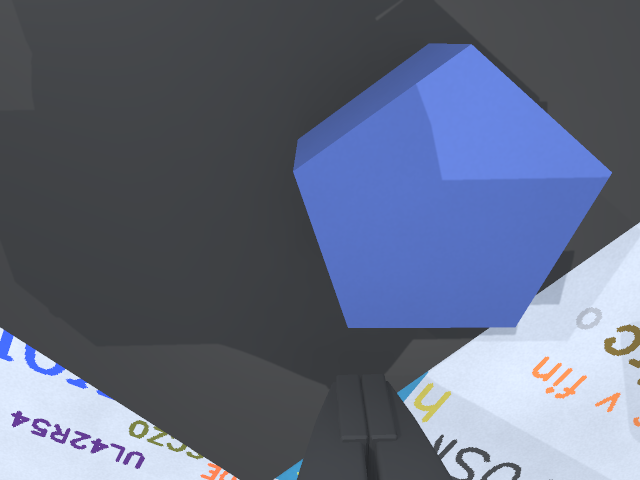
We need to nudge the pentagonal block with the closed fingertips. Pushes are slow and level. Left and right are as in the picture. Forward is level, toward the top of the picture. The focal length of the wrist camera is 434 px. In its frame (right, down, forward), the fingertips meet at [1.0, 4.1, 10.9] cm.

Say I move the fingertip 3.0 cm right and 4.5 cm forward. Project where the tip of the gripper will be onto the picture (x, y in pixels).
[512, 240]

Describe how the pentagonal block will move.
It slides, and turns counterclockwise by about 35° (seen from above).

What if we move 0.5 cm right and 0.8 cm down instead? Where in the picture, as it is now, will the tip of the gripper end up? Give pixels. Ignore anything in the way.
[376, 380]

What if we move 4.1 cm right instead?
[521, 402]

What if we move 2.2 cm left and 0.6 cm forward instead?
[268, 388]

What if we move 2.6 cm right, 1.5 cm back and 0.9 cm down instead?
[445, 417]
